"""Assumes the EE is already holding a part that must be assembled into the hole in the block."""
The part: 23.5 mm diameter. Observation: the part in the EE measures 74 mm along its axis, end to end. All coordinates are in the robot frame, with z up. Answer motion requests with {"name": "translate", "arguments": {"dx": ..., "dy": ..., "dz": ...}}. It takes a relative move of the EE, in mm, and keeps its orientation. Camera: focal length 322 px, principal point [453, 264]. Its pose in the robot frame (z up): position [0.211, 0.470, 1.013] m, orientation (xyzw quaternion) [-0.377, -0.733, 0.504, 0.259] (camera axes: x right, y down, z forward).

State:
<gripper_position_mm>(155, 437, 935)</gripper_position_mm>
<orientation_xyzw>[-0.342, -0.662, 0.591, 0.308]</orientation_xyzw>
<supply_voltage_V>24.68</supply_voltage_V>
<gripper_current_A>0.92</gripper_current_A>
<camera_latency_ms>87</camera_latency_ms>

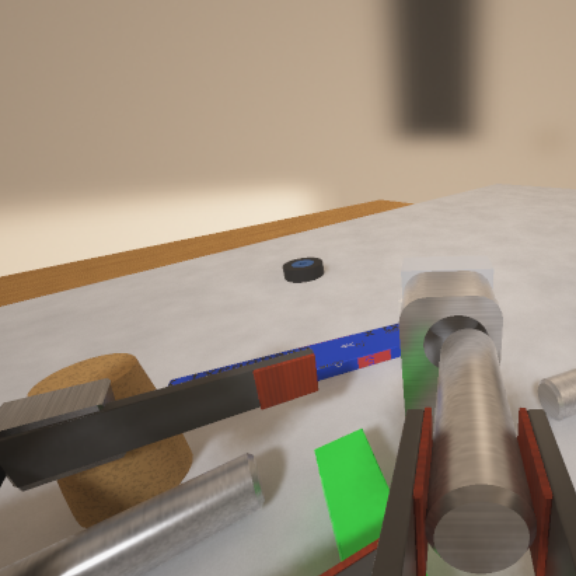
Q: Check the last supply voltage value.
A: 24.68 V
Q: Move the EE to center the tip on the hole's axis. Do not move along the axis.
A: {"name": "translate", "arguments": {"dx": 3, "dy": -4, "dz": 3}}
